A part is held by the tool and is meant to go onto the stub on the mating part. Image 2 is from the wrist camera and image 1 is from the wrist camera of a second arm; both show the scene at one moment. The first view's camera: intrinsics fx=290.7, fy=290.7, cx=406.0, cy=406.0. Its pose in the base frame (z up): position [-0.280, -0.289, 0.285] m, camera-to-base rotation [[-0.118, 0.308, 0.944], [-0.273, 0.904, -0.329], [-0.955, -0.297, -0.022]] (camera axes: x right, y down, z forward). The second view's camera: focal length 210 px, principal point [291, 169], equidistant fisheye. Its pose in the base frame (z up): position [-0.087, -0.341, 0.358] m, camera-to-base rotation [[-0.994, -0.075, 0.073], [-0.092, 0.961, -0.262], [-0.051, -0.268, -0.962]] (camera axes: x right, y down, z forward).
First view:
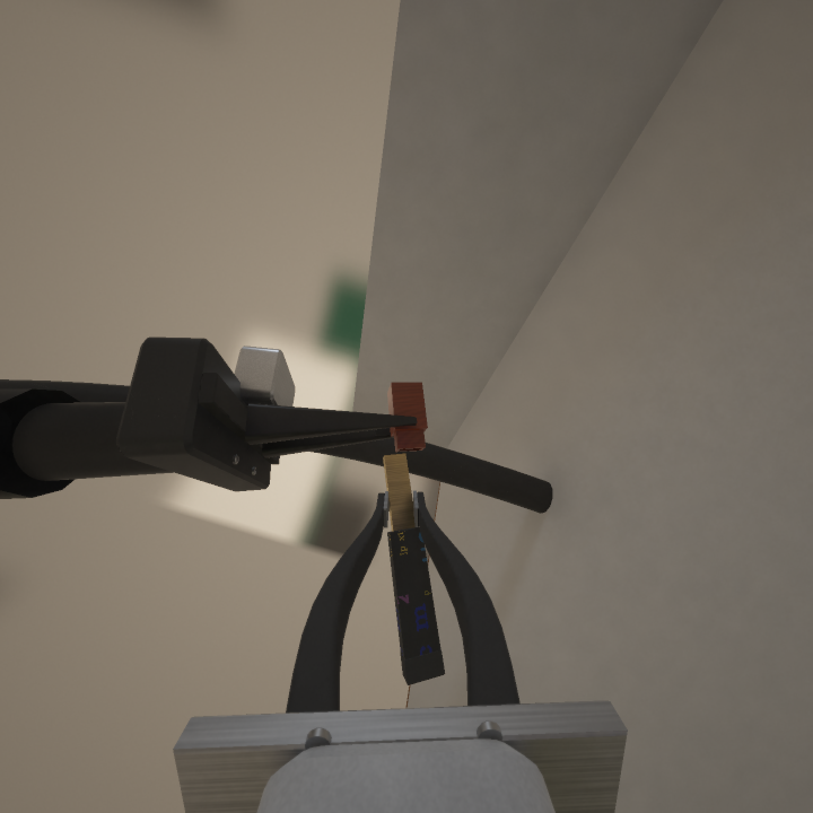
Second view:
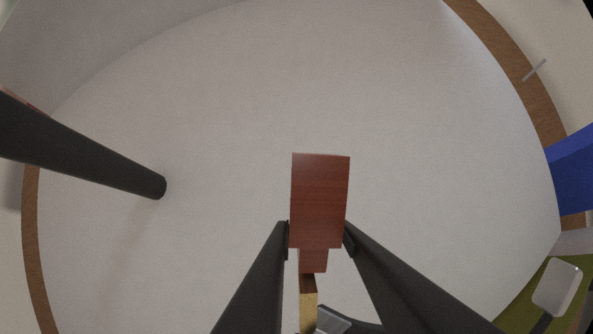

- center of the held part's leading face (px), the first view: [410, 449]
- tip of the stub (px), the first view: [394, 455]
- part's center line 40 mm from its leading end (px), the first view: [404, 393]
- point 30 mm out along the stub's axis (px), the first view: [388, 412]
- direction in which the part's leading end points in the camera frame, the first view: [0.09, 0.94, -0.32]
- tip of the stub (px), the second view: [307, 281]
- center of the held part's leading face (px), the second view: [310, 261]
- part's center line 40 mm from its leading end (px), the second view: [317, 164]
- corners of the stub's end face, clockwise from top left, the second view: [298, 271], [313, 270], [318, 292], [299, 294]
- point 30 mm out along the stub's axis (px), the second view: [307, 207]
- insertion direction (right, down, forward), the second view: [0.03, 0.99, 0.14]
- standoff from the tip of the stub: 2 mm
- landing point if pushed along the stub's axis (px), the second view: [310, 265]
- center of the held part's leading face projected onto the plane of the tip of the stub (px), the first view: [410, 453]
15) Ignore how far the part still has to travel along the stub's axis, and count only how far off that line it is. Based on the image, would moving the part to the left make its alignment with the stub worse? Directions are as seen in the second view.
No
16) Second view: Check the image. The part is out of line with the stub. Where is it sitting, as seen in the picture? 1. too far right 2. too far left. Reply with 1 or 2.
1
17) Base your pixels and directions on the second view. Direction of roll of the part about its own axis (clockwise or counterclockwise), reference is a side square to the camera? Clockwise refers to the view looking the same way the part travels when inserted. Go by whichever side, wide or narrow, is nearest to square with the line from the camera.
counterclockwise
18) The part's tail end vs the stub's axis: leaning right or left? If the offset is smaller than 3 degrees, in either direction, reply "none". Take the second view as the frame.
right
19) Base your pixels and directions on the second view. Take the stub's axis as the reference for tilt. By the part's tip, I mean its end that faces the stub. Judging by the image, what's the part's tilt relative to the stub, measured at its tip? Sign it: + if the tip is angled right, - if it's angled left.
-4°
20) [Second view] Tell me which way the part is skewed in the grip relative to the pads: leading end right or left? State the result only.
left
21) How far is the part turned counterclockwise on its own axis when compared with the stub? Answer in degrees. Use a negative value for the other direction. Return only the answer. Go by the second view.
-1
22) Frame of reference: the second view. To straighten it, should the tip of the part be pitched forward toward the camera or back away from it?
The tip should be pitched back away from the camera.
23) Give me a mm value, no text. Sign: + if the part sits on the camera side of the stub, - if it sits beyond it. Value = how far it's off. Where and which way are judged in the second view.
-11
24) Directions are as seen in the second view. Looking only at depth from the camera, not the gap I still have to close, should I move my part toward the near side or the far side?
Toward the near side.
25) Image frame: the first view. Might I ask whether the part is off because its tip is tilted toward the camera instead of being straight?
No
